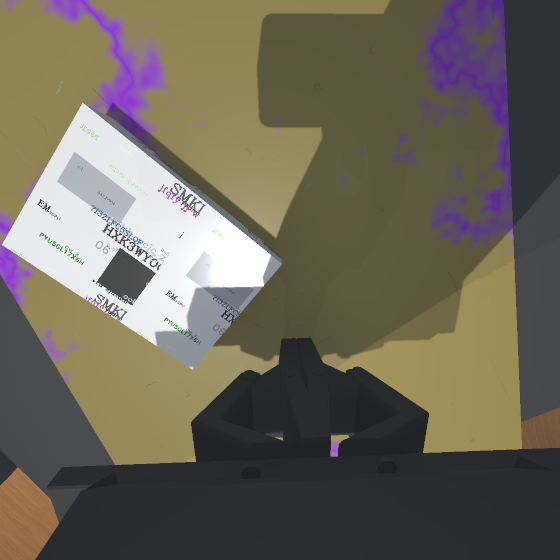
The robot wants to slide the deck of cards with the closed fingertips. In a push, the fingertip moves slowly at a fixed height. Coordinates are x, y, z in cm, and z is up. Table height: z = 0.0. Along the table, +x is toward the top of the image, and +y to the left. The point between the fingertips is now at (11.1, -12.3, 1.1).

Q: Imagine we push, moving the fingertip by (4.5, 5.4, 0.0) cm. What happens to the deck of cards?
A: It slides along with almost no turn.
